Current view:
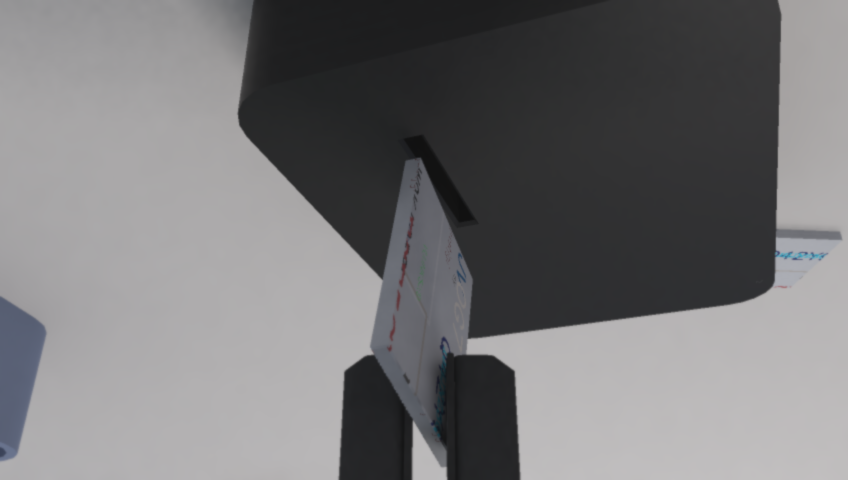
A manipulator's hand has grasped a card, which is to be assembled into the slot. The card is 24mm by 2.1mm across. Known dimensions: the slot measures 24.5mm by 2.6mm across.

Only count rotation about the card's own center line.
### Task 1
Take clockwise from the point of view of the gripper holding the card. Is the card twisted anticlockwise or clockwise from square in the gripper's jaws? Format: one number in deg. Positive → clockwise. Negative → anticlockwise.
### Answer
-19

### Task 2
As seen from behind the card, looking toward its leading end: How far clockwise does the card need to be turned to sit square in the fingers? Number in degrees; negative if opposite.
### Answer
19

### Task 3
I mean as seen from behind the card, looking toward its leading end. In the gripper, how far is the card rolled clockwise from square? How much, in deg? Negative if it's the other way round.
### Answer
-19

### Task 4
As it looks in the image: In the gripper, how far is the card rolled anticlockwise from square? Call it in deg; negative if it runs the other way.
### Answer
19
